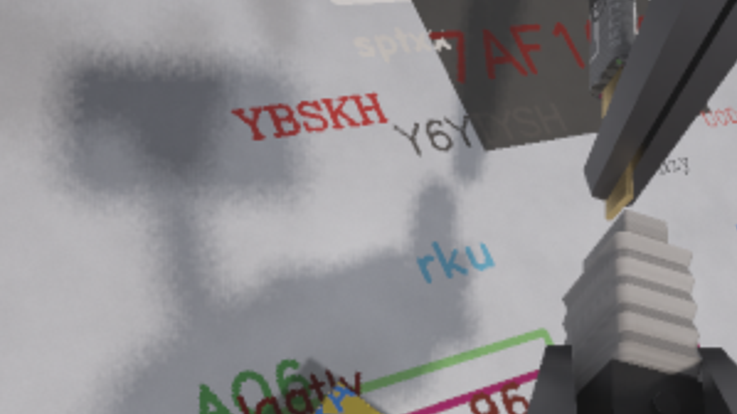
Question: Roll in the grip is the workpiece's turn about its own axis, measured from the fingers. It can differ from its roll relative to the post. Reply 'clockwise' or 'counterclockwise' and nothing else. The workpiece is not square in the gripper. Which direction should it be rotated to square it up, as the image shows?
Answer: counterclockwise
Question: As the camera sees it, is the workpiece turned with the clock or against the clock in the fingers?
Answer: with
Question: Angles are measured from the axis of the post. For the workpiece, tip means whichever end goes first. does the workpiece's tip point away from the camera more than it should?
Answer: yes
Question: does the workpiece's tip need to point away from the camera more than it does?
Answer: no
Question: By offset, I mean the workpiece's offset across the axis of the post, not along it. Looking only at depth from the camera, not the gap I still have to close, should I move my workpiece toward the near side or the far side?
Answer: Toward the far side.
